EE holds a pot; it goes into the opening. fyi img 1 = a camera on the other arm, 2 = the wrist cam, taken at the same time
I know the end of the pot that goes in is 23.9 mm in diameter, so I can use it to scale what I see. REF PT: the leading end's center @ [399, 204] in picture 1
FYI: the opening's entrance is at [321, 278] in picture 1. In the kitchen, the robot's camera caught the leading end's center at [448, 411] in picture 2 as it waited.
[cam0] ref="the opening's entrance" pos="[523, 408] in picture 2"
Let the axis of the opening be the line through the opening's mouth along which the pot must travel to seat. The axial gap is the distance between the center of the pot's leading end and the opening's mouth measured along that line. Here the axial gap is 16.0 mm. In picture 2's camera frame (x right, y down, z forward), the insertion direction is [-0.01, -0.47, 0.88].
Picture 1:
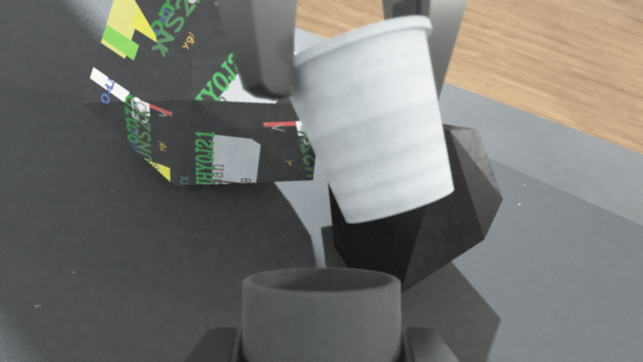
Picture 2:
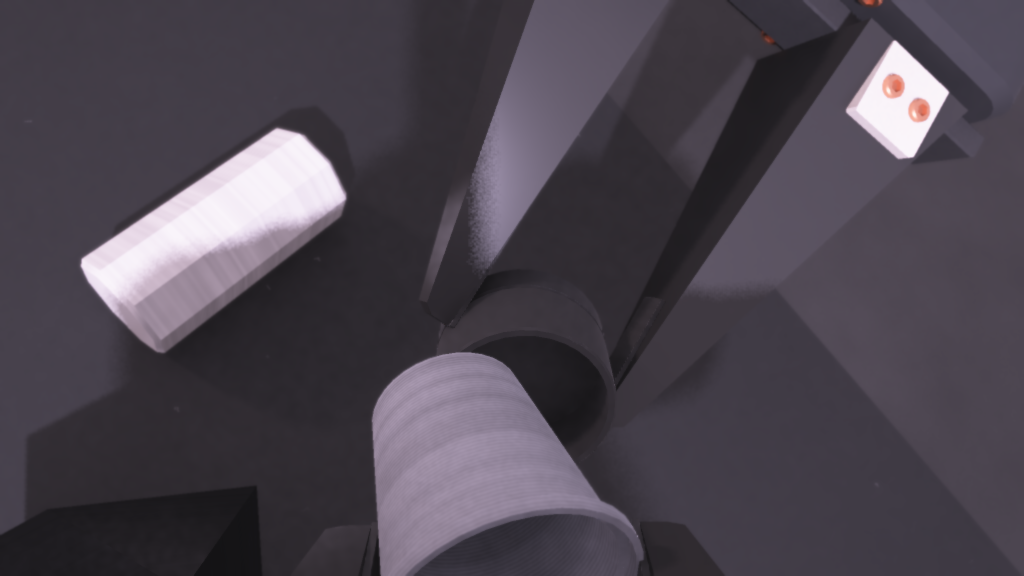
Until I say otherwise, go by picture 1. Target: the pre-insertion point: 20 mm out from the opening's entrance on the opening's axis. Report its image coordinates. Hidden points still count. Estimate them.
[321, 186]

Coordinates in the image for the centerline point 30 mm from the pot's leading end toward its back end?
[356, 71]

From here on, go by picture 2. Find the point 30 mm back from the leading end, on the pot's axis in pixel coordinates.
[503, 573]

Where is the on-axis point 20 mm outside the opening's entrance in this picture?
[527, 484]

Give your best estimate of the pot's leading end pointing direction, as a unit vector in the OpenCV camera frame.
[-0.30, -0.56, 0.77]

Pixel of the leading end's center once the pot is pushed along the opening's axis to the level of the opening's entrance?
[453, 356]

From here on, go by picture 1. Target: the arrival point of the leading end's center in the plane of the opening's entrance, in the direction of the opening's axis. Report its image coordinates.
[399, 279]

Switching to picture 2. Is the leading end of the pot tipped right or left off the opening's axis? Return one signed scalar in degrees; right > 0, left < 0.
-16.8

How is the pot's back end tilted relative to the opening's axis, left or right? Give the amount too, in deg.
right, 16.8°

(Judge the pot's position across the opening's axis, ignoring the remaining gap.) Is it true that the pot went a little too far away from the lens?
No

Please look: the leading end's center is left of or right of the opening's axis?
left

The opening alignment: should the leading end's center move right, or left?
right

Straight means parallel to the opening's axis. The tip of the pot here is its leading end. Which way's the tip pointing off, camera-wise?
Toward the camera.

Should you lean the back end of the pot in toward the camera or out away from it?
toward

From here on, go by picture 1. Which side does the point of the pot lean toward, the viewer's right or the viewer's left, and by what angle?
The viewer's right, 17.5°
